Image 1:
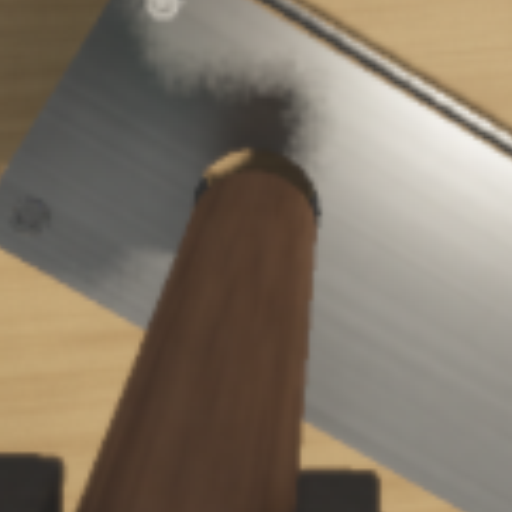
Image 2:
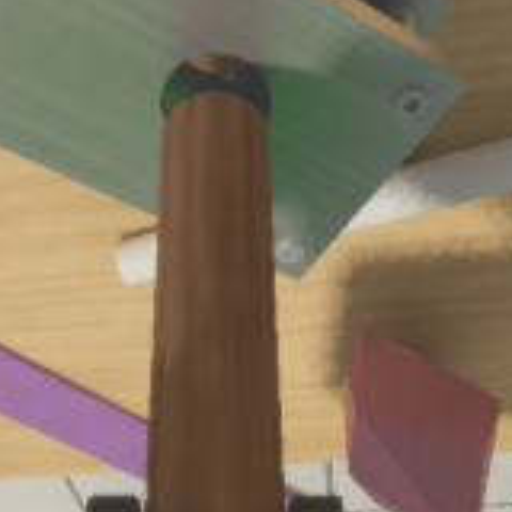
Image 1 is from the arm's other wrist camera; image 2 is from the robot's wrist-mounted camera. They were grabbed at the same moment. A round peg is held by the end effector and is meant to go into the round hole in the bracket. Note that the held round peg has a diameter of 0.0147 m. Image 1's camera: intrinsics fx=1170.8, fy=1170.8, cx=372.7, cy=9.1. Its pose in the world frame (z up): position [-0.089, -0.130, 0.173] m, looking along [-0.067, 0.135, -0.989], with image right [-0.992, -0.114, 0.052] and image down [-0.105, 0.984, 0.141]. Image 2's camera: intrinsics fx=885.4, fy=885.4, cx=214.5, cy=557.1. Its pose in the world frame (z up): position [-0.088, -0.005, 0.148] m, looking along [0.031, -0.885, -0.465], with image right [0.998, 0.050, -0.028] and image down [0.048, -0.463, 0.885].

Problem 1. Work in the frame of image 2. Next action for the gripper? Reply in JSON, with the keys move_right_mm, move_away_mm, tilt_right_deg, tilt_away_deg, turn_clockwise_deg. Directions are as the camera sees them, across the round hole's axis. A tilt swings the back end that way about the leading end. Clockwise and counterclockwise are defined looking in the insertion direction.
{"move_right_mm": 0.0, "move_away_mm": 0.0, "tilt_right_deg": -2, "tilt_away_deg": 1, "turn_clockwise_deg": 0}
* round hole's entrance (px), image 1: (256, 212)
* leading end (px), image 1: (253, 232)
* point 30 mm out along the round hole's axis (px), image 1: (241, 310)
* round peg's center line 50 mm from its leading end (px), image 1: (198, 471)
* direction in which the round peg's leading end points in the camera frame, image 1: [-0.02, -0.16, 0.99]
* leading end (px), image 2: (215, 142)
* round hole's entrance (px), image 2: (216, 106)
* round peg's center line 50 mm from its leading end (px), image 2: (215, 440)
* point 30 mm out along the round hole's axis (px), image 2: (209, 263)
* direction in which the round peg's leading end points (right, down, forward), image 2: [0.00, -0.88, 0.48]
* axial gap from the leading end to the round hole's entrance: 7.5 mm
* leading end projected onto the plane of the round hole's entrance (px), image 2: (216, 106)
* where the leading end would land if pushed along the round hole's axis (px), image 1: (256, 212)
